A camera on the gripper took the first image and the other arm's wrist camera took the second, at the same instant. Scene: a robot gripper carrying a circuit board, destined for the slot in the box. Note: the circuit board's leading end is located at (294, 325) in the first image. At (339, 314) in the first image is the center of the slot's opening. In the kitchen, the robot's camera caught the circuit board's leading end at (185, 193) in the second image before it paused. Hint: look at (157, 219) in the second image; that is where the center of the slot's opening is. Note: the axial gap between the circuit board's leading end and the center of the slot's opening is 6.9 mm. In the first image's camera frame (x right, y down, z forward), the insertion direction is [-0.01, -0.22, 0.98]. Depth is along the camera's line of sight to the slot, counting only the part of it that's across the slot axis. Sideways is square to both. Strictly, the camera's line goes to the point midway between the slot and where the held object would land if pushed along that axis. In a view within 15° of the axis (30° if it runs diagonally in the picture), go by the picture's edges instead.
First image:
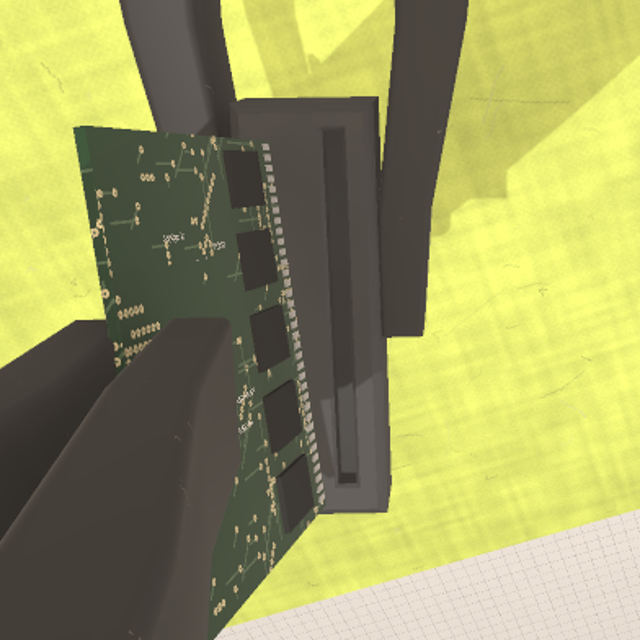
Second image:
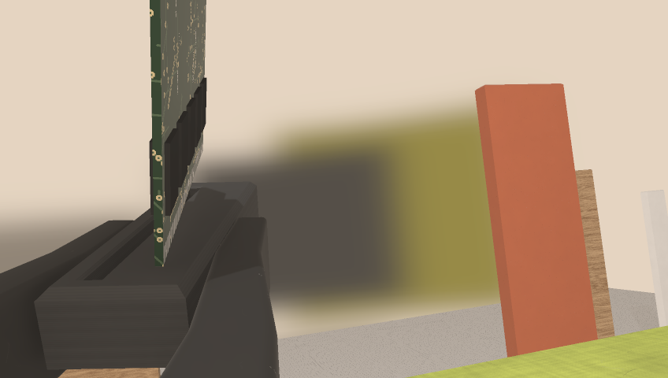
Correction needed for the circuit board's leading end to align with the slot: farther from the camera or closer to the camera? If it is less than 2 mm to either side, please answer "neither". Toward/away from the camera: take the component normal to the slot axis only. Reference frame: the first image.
Closer
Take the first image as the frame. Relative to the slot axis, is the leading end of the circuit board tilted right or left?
Right
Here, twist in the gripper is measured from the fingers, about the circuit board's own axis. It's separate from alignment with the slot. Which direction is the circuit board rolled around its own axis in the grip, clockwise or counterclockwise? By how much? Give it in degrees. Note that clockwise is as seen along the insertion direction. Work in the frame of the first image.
7.5° counterclockwise
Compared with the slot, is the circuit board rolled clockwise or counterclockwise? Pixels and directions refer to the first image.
Counterclockwise
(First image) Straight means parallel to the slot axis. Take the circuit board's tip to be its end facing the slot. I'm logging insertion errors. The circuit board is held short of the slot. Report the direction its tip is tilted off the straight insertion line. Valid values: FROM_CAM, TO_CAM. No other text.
FROM_CAM
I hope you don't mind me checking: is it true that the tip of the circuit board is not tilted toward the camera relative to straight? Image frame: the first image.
Yes
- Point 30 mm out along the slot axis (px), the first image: (319, 363)
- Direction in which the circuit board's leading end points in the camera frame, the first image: [0.13, -0.08, 0.99]
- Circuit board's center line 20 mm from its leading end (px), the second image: (185, 119)
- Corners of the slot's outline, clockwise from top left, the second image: (80, 278), (189, 186), (200, 186), (100, 278)
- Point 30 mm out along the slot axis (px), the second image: (143, 104)
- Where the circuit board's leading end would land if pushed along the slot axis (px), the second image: (187, 219)
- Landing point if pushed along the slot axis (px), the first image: (299, 315)
